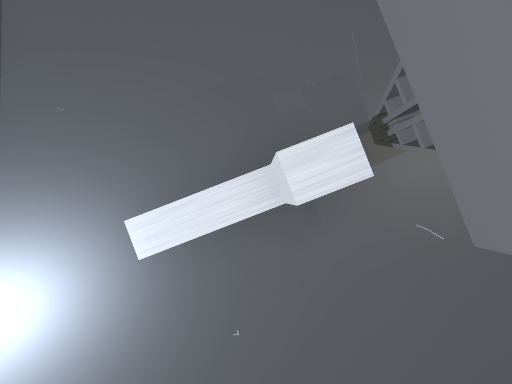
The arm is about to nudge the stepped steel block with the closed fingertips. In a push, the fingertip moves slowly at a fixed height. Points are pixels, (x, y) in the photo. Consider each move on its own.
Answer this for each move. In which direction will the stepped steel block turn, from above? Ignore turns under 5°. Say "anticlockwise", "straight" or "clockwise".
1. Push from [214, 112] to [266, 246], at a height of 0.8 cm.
anticlockwise
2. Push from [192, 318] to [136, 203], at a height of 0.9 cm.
clockwise
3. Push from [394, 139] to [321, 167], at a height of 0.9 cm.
straight
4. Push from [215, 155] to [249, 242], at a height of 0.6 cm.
anticlockwise
